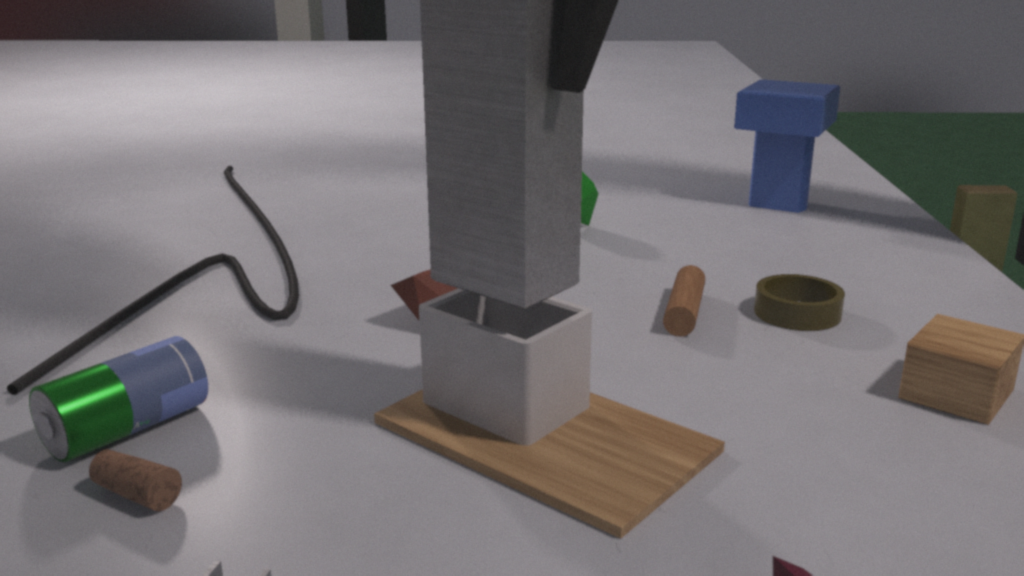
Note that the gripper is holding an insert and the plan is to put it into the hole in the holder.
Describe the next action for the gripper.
It's lined up and straight, so slide it straight in.
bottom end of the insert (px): (504, 283)
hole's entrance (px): (504, 308)
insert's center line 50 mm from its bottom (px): (503, 134)
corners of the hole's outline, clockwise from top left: (431, 305), (487, 282), (579, 310), (525, 338)
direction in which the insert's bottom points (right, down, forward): [0.00, 0.93, 0.37]
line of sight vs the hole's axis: 67.1 degrees
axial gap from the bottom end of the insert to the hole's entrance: 8.8 mm
